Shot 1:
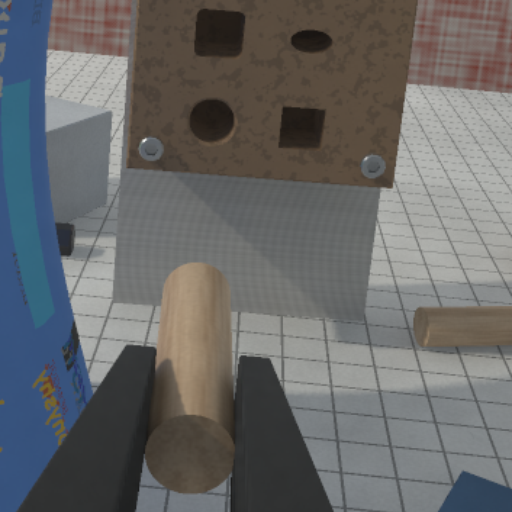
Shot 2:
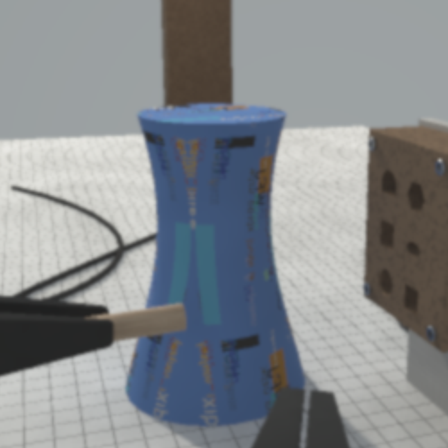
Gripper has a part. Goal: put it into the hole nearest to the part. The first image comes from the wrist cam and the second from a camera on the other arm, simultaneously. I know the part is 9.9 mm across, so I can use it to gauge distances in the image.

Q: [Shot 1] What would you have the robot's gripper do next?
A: Shift the part 2.9 mm right and 2.9 mm toward the camera. Then guide it straight in.

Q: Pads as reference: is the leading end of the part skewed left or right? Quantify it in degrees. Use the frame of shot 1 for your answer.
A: Left, 2°
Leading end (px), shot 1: (196,293)
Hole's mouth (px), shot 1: (211,121)
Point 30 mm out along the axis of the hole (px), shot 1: (213,163)
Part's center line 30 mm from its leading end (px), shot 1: (192,407)
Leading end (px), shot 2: (183,316)
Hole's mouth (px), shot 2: (385,282)
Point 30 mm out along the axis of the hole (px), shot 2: (317,292)
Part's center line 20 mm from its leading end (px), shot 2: (127,325)
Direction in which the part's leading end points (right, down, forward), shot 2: [0.92, -0.09, 0.39]
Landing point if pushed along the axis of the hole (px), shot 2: (381,287)
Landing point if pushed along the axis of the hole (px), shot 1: (199,134)
